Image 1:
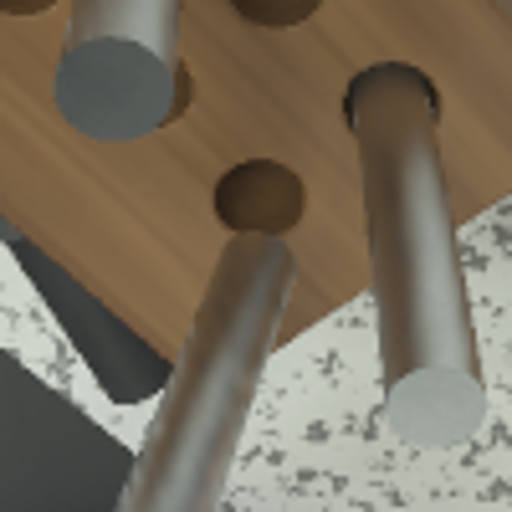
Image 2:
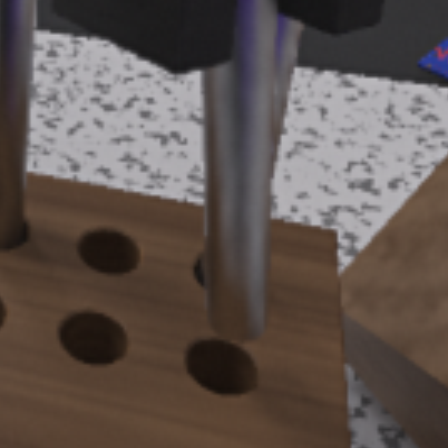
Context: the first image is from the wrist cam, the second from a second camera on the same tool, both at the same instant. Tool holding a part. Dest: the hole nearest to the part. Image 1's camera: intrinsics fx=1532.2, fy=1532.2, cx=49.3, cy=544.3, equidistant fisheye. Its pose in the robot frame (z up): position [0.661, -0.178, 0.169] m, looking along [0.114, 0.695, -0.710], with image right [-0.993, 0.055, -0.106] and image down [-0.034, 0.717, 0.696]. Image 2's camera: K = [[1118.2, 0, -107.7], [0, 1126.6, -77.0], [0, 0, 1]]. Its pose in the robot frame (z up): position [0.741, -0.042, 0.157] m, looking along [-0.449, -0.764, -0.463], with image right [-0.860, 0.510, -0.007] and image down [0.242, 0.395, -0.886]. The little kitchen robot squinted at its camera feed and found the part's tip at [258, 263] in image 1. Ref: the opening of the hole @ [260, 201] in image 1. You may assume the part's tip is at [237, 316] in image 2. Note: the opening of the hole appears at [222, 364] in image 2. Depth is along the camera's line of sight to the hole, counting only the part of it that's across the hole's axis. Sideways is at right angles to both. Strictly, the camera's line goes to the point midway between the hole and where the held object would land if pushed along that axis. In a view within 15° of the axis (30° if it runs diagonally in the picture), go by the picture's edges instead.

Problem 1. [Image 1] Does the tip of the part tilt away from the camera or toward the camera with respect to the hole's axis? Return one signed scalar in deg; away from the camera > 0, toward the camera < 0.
-1
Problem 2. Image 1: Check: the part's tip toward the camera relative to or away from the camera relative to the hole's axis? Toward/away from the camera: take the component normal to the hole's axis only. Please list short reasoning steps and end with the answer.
Image 1: tip at [258, 263], hole at [260, 201]
Image 2: tip at [237, 316], hole at [222, 364]
Let g be the gap along the axis, d the offset away from image 1's camera, and s the offset to the right in image 1
s ≈ -0.2 mm
In image 1 it looks 5.4 mm out along the axis: 0.52 g + 0.85 d = 5.4
In image 2 it looks 5.6 mm out along the axis: 0.68 g - 0.42 d + 0.6 s = 5.6
Solving: g = 9.0 mm, d = 0.9 mm
Final answer: Away
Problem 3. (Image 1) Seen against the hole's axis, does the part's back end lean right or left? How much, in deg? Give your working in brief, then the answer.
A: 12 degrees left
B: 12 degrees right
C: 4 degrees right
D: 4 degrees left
Tip at [258, 263]
30 mm back along its center line: [172, 493]
If it were straight, that would be at [257, 494]
The difference has a component of 86.0 px left
At about 13.73 px/mm, that's 86.0 / 13.73 = 6.3 mm
Its back end leans asin(6.3 / 30) = 12° that way, so its tip points right
Final answer: A
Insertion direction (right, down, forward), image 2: [0.01, 0.89, 0.46]
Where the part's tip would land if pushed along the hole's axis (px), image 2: [227, 370]
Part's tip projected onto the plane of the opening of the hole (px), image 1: [258, 210]
